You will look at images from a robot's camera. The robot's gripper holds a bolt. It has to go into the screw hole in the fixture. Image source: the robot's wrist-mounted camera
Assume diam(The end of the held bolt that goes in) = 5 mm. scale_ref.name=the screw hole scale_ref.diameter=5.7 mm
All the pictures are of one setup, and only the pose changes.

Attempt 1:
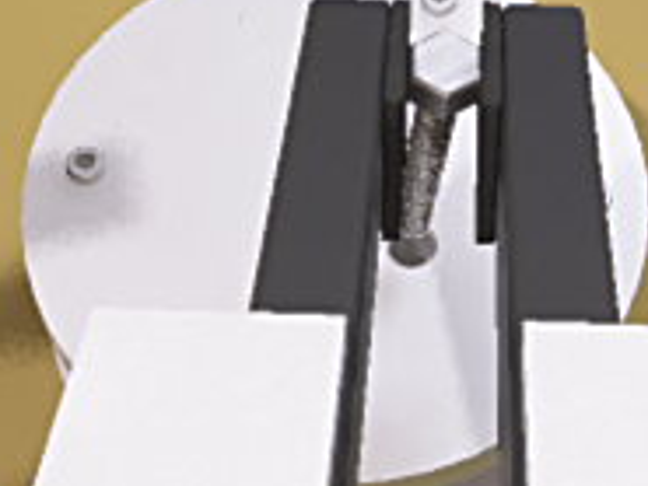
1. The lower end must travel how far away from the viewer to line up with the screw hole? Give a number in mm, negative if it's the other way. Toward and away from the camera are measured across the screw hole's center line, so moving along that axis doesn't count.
0
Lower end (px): (412, 221)
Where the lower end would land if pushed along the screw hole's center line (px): (410, 245)

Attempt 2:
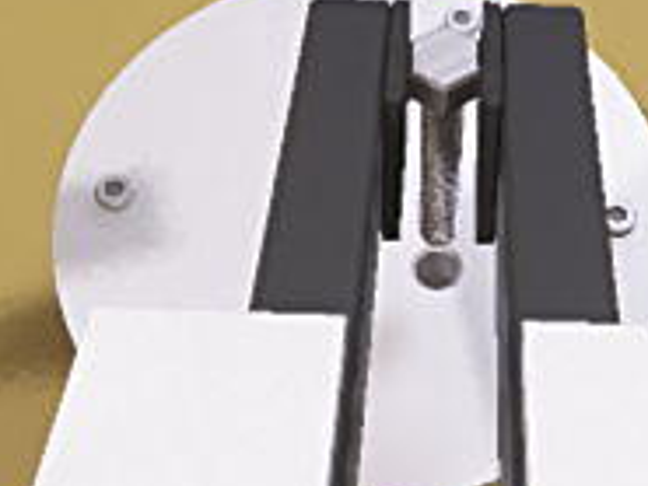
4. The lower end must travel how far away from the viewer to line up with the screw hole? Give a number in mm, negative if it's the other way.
0
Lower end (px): (438, 231)
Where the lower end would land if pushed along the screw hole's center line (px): (436, 267)

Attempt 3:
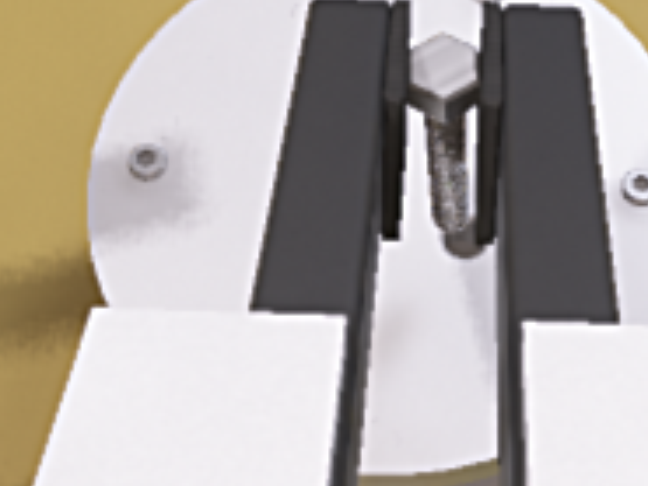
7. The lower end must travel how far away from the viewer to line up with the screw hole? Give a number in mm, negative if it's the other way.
2
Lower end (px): (450, 216)
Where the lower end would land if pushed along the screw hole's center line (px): (448, 251)

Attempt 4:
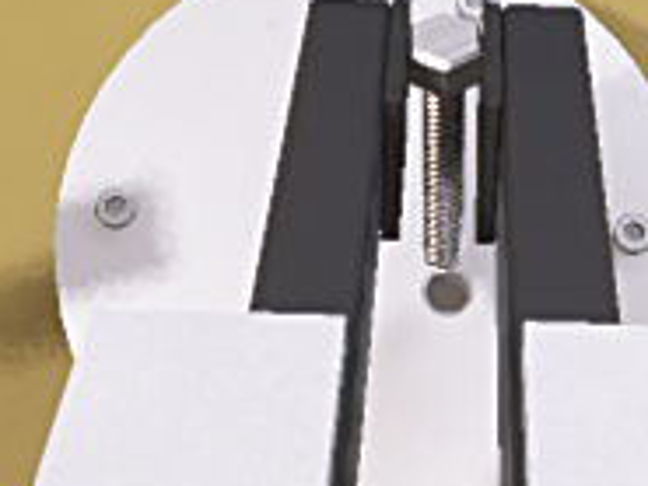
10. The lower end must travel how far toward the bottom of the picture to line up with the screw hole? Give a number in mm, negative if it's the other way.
2
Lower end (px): (442, 257)
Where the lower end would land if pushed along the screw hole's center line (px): (442, 273)
